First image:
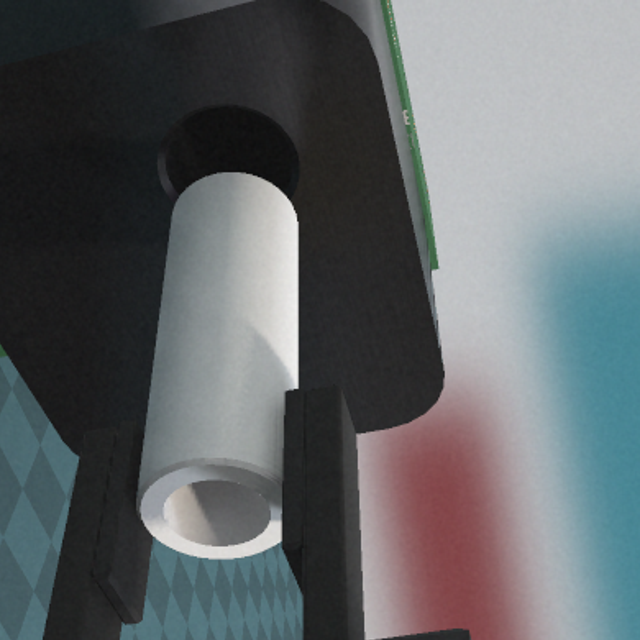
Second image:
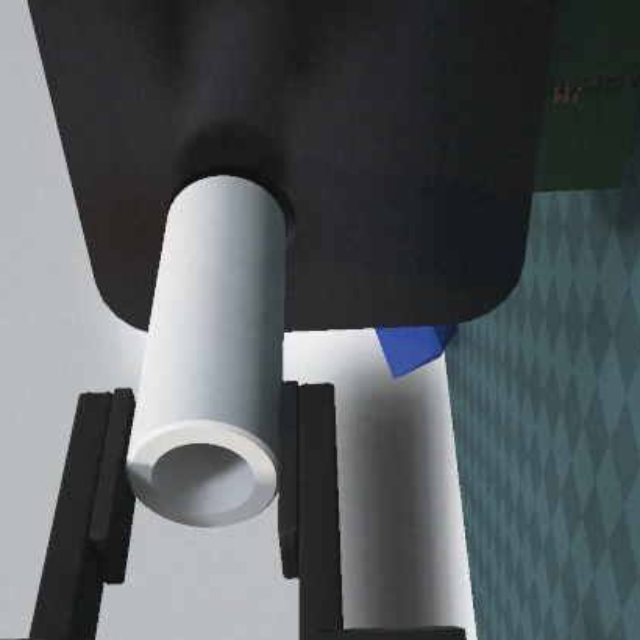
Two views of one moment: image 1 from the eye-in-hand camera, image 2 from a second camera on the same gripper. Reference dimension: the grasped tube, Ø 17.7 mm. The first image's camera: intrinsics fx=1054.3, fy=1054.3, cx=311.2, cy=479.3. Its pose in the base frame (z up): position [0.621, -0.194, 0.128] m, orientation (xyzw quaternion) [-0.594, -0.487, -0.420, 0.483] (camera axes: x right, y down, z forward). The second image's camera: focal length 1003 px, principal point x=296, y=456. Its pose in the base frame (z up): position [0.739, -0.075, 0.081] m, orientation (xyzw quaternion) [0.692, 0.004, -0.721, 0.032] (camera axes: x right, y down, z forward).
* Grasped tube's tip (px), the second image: x=226, y=229
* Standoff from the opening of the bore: 8.1 mm
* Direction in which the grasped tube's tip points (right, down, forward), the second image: [0.00, -0.71, 0.70]
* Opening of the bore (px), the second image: x=231, y=222
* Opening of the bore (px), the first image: x=228, y=169
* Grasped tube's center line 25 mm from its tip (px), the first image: x=227, y=348

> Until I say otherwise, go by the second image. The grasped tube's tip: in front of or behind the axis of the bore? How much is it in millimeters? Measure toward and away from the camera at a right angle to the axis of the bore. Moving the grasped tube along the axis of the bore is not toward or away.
In front, 4.0 mm
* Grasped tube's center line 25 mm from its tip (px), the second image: x=216, y=333
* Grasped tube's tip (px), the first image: x=234, y=226
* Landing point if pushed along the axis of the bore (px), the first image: x=236, y=192
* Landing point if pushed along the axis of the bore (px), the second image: x=229, y=200
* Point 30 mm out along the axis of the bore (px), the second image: x=221, y=342
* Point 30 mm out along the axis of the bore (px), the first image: x=218, y=308
